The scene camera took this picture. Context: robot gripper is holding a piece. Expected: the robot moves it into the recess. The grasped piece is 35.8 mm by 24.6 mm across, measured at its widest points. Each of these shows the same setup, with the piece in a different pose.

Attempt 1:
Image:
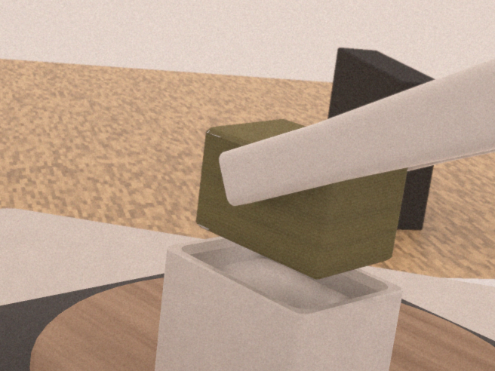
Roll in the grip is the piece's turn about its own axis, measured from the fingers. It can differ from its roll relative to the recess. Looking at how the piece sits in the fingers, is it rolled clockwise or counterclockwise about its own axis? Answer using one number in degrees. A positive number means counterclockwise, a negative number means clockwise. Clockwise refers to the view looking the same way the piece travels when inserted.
0
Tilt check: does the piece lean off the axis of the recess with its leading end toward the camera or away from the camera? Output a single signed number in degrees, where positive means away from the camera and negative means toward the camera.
1
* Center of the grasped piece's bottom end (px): (291, 243)
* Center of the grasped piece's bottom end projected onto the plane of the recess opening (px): (287, 277)

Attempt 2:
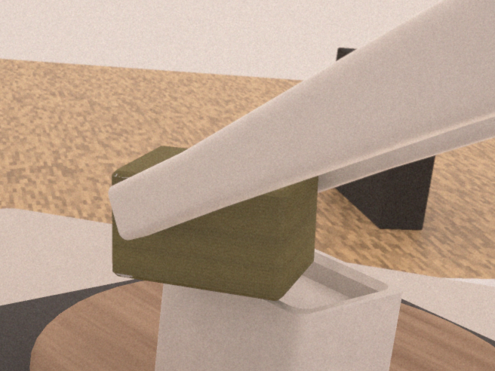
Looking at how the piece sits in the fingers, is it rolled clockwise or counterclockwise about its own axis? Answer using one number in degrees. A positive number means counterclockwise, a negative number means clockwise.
29
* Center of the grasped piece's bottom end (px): (215, 269)
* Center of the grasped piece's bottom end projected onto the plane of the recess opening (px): (213, 283)

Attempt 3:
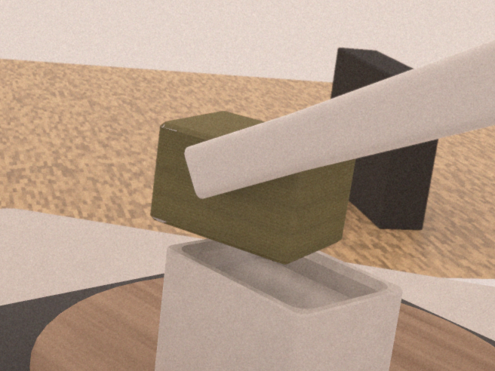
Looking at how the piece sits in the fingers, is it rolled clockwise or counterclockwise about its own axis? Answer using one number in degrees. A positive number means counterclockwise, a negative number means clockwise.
0
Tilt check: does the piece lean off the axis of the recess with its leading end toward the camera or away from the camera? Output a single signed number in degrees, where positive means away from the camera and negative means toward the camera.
0
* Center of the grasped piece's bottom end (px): (245, 230)
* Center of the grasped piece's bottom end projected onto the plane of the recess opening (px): (242, 260)

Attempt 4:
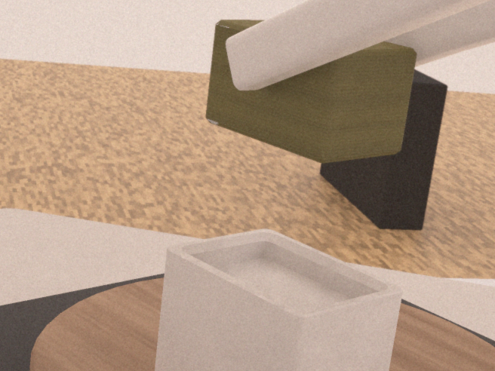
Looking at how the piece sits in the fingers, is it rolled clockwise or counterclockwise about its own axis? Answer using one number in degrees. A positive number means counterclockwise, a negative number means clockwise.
0
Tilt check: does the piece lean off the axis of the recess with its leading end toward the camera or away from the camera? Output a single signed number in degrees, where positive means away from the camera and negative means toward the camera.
0
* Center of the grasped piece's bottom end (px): (300, 137)
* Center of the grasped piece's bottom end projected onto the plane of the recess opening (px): (282, 267)

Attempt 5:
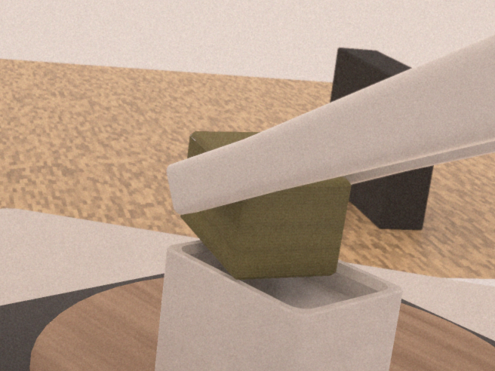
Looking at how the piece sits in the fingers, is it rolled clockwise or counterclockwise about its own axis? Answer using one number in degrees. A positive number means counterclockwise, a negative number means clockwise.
-20
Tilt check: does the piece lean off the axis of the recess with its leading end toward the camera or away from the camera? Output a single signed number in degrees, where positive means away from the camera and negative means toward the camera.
3
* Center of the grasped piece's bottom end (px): (254, 246)
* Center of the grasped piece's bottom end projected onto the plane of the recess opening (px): (253, 251)

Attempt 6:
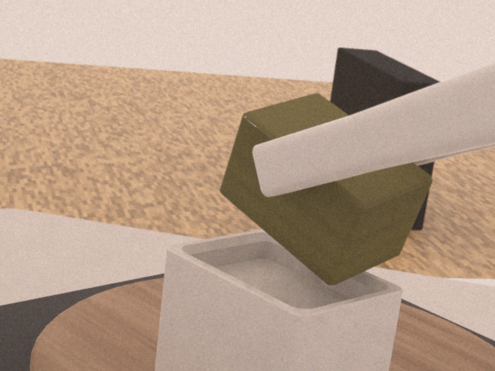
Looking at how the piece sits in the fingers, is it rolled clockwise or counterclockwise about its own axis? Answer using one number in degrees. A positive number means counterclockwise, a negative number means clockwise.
1
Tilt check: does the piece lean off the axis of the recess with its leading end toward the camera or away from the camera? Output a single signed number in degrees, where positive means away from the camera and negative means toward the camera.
17
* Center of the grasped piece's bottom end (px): (308, 224)
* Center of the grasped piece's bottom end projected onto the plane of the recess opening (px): (303, 261)

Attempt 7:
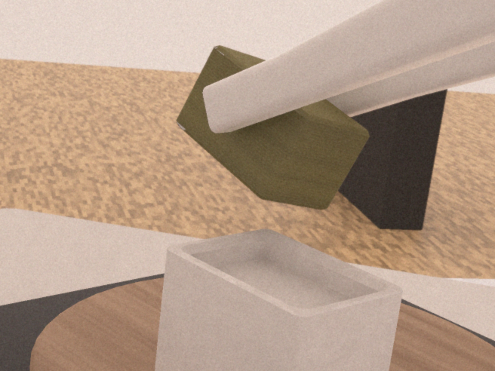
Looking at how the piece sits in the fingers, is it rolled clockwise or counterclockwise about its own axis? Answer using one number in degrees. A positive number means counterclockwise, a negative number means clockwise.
-2
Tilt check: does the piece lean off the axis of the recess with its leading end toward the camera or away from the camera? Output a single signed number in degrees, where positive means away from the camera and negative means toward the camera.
1
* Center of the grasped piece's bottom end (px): (249, 167)
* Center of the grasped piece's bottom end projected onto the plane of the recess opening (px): (242, 224)
